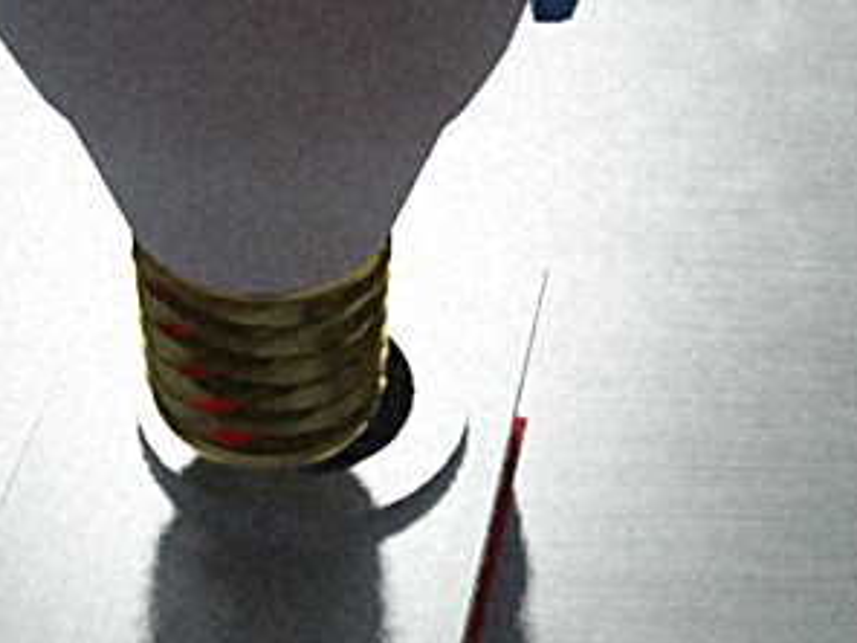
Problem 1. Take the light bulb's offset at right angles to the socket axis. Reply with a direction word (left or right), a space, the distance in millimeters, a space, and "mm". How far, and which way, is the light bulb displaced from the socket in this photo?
left 4 mm

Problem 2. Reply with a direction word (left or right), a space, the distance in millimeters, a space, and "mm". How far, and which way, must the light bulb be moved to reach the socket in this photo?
right 4 mm

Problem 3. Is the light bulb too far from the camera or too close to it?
Too close to the camera, by 8 mm.

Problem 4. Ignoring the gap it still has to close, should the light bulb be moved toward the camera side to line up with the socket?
No
